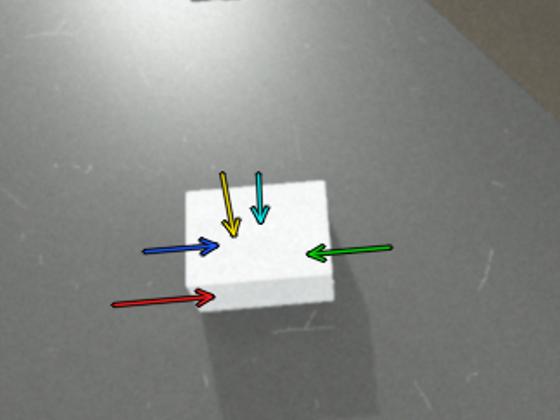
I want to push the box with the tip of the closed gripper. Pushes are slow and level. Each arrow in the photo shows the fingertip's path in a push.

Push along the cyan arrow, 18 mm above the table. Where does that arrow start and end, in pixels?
From (258, 174) to (260, 221)

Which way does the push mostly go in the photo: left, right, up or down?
down

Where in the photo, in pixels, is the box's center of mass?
(261, 247)

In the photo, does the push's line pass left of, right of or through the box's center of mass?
Through it

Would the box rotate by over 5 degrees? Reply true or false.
false
